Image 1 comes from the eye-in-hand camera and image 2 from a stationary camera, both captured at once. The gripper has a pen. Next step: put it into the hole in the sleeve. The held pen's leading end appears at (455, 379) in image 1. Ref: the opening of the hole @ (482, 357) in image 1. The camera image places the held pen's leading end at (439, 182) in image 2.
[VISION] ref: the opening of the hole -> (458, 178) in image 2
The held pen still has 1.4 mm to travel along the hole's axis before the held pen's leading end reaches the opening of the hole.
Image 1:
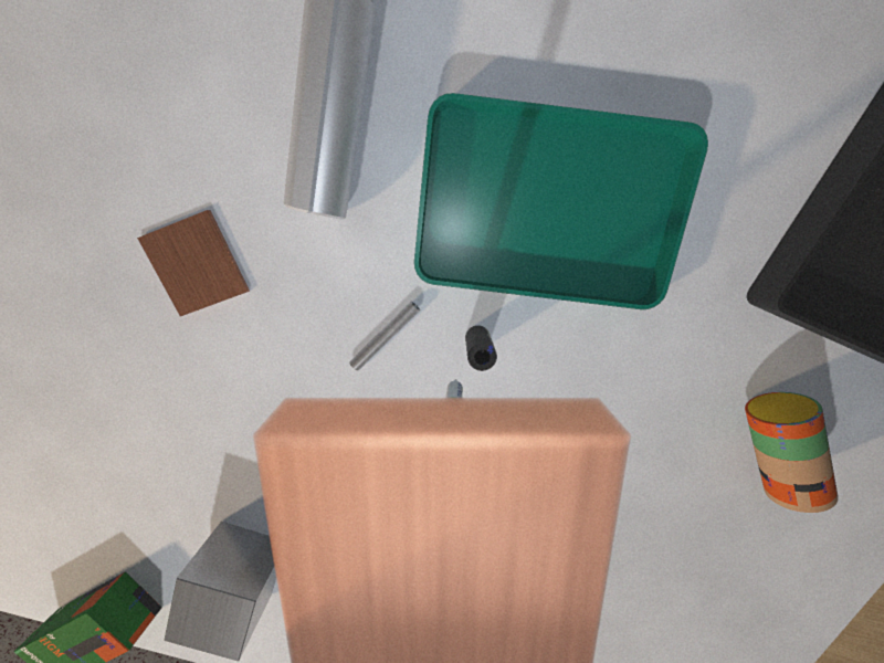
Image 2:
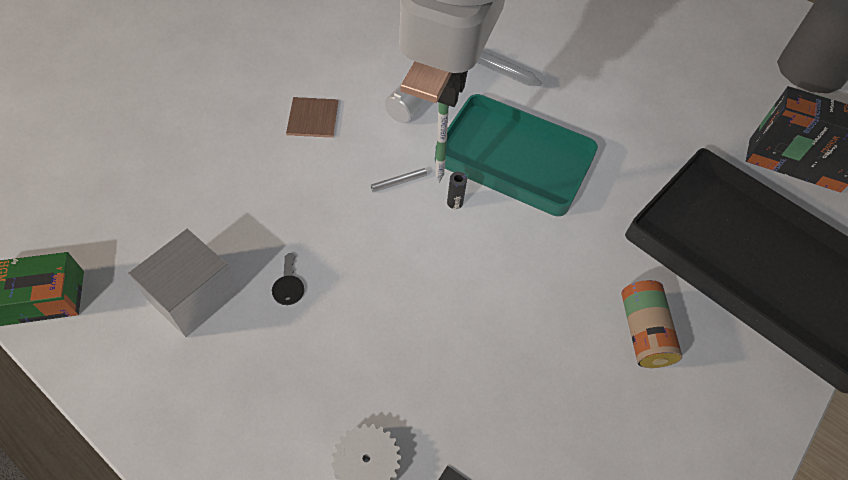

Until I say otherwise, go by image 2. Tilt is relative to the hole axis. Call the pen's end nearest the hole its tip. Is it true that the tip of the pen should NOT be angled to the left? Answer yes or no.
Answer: no

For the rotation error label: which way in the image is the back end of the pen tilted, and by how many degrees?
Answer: Left, 2°

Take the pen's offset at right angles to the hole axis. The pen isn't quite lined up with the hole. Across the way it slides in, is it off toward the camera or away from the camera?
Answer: toward

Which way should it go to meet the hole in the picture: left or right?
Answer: Right

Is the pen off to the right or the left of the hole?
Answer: It's off to the left.

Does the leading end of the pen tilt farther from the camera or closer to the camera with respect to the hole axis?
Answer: closer

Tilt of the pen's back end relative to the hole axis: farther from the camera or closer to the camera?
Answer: farther
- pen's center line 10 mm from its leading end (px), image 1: (455, 387)
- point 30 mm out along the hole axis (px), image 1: (487, 380)
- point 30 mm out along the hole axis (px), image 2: (461, 155)
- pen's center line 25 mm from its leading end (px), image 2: (440, 162)
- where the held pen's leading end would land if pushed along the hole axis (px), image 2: (439, 183)
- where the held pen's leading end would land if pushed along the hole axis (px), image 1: (455, 378)
